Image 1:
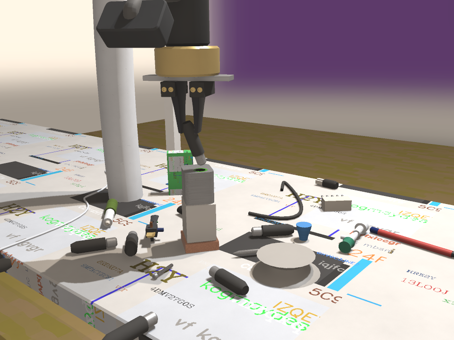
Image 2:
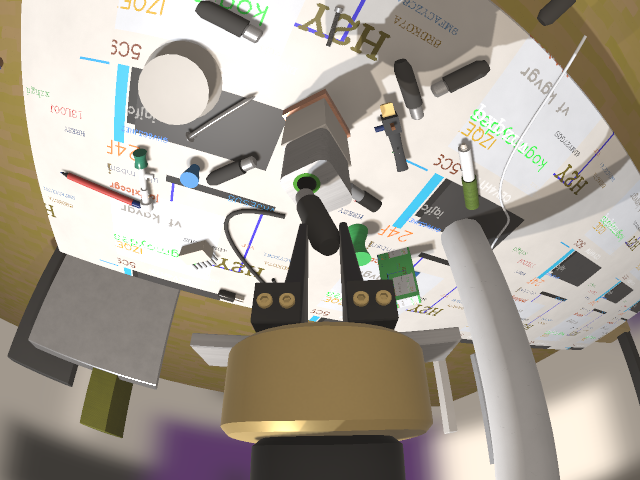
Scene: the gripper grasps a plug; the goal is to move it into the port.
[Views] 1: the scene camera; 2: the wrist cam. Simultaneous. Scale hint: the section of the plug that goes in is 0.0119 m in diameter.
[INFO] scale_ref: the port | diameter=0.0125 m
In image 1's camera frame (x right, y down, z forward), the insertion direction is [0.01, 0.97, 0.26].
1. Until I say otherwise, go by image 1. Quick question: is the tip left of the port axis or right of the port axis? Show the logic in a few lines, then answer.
Tip at [202, 163], port at [200, 169]
Gap along the axis ≈ 6.9 mm
Pushed straight in, it lands at [202, 169]
Its miss has a component of 2.2 px right
Scale that way ≈ 0.82 px/mm
Offset = 2.2 / 0.82 = 2.7 mm
=> Right

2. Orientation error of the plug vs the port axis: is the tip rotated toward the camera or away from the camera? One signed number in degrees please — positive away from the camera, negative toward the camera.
8

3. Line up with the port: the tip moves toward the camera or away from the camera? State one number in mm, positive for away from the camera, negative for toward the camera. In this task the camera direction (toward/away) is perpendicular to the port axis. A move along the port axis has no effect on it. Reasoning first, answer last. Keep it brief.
Image 1: tip at [202, 163], port at [200, 169]
Image 2: tip at [304, 195], port at [306, 184]
Let g be the gap along the axis, d the offset away from image 1's camera, and s the offset to the right in image 1
s ≈ 2.7 mm
In image 1 it looks 7.5 mm out along the axis: 0.97 g + 0.26 d = 7.5
In image 2 it looks 7.3 mm out along the axis: 0.62 g + 0.72 d + 0.31 s = 7.3
Solving: g = 6.9 mm, d = 3.0 mm
=> -3.0

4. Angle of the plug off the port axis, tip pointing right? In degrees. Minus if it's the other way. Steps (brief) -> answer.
Tip at [202, 163]
50 mm back along its center line: [188, 126]
If it were straight, that would be at [201, 123]
The difference has a component of 13.2 px left
At about 0.85 px/mm, that's 13.2 / 0.85 = 15.5 mm
Its back end leans asin(15.5 / 50) = 18° that way, so its tip points right
=> 18
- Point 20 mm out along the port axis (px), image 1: [199, 153]
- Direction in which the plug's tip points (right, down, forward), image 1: [0.32, 0.87, 0.39]
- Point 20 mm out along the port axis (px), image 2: [305, 205]
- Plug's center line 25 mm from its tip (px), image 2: [313, 215]
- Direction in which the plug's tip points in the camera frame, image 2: [-0.26, -0.53, 0.80]
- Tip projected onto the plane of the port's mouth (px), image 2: [304, 188]

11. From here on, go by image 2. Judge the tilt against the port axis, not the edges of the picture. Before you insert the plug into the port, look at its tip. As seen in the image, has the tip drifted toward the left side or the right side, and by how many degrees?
The left side, 14 degrees
